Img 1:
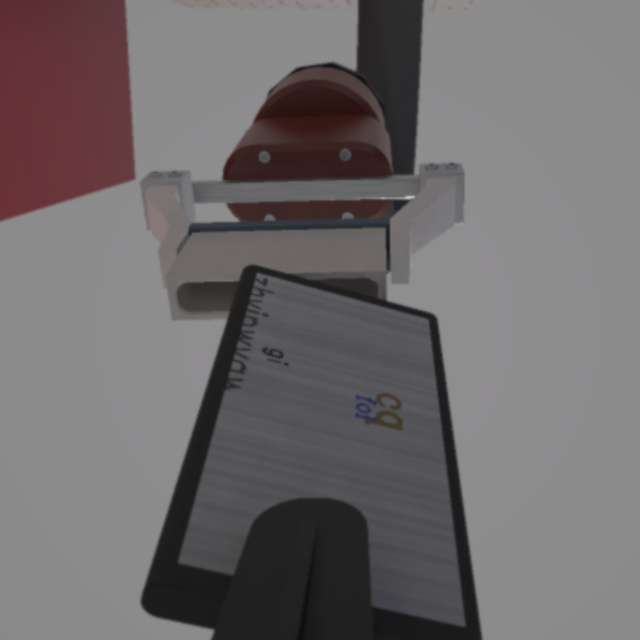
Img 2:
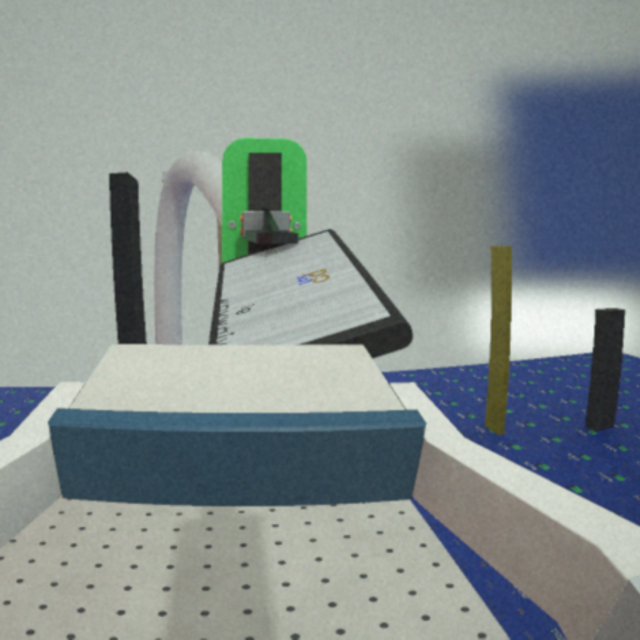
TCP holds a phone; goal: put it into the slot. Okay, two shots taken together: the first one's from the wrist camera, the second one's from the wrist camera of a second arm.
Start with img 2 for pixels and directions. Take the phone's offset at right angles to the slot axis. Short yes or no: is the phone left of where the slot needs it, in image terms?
No

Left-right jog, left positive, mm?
18.9 mm

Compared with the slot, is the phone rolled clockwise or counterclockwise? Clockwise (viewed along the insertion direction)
clockwise

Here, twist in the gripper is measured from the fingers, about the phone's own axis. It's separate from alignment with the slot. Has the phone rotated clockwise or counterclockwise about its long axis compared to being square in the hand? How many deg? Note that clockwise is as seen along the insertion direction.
clockwise, 19 degrees

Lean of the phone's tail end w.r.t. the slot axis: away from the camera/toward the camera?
toward

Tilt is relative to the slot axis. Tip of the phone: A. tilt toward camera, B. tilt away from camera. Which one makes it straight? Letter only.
A
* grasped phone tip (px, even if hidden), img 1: [340, 300]
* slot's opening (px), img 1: [276, 296]
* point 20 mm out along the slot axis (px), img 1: [268, 325]
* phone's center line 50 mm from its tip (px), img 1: [333, 401]
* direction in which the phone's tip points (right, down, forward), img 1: [0.03, -0.51, 0.86]
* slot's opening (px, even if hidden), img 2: [237, 371]
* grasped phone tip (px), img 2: [308, 365]
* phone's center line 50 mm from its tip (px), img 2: [291, 300]
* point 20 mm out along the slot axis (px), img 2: [237, 344]
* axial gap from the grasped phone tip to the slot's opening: 3.4 mm
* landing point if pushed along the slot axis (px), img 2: [310, 369]
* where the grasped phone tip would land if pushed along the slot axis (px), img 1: [340, 296]
